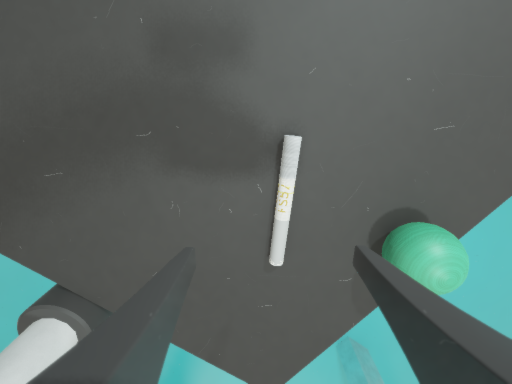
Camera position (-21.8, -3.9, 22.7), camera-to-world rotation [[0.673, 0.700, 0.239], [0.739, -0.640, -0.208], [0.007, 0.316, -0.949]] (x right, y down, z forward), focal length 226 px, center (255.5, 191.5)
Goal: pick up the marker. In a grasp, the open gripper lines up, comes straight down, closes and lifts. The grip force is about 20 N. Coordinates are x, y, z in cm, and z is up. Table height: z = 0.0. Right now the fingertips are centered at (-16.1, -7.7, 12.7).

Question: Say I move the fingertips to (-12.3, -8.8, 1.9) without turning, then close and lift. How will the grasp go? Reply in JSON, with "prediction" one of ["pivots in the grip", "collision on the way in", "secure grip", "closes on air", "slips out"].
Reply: {"prediction": "closes on air"}
